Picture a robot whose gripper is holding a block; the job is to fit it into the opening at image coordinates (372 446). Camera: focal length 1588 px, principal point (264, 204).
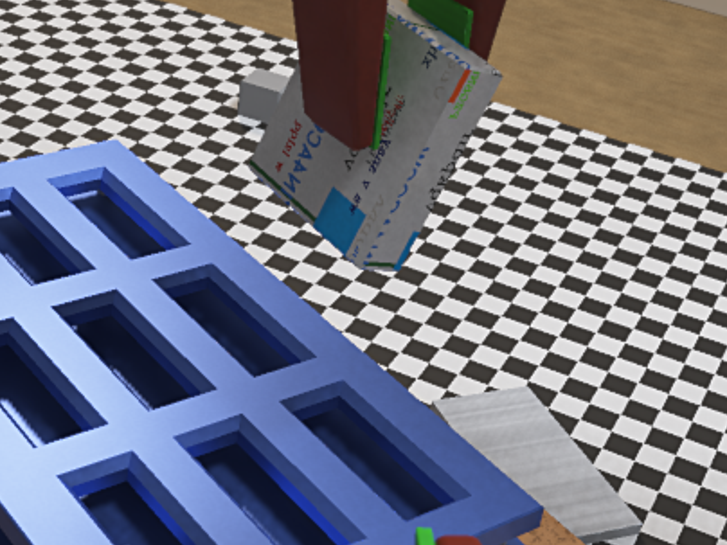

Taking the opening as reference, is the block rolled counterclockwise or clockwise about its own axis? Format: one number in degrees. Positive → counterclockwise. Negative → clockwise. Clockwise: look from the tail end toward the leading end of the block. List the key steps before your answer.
Across its leading end, its midline runs from (267, 173) to (376, 270)
Matched to the opening, that would run from (270, 173) to (373, 270)
So it's rolled about 2° counterclockwise
Final answer: 2
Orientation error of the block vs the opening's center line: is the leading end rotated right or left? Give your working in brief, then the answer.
Leading end at (320, 220)
30 mm back along its center line: (392, 77)
If it were straight, that would be at (341, 71)
The difference has a component of 51.6 px right
At about 5.72 px/mm, that's 51.6 / 5.72 = 9.0 mm
Its tail end leans asin(9.0 / 30) = 17° that way, so its leading end points left
Final answer: left
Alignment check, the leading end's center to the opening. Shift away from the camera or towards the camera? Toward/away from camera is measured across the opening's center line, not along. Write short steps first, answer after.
Leading end at (320, 220), opening at (372, 446)
Gap along the axis ≈ 43.7 mm
Pushed straight in, it lands at (292, 411)
Its miss has a component of 22.1 px away from the camera
Scale that way ≈ 3.14 px/mm
Offset = 22.1 / 3.14 = 7.0 mm
Final answer: towards
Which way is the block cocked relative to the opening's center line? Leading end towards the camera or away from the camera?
towards
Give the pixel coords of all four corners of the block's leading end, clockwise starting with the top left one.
(250, 170), (284, 175), (393, 271), (359, 269)
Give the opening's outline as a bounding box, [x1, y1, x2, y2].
[292, 387, 457, 512]
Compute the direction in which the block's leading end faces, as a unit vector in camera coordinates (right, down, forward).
[-0.42, 0.85, 0.33]
